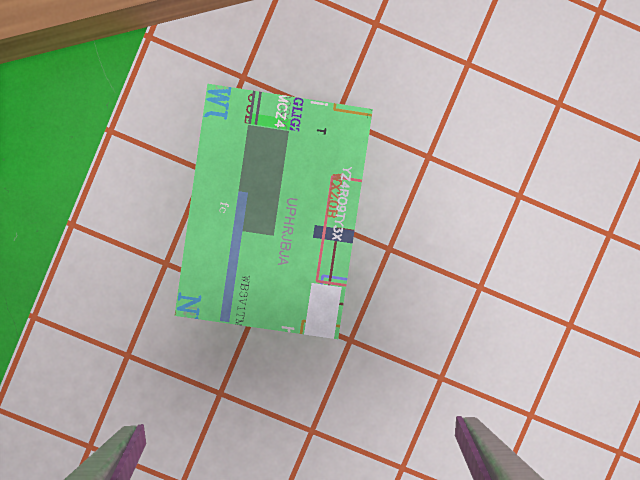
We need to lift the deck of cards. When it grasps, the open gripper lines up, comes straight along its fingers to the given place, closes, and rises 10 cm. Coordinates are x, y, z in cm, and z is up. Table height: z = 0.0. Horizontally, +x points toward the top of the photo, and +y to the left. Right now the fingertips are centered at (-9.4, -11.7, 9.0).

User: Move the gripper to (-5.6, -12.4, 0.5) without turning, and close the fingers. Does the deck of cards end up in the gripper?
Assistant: No

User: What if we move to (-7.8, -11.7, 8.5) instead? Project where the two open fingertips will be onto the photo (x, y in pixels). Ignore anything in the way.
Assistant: (150, 360) and (450, 353)

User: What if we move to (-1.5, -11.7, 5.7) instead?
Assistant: (179, 117) and (425, 113)
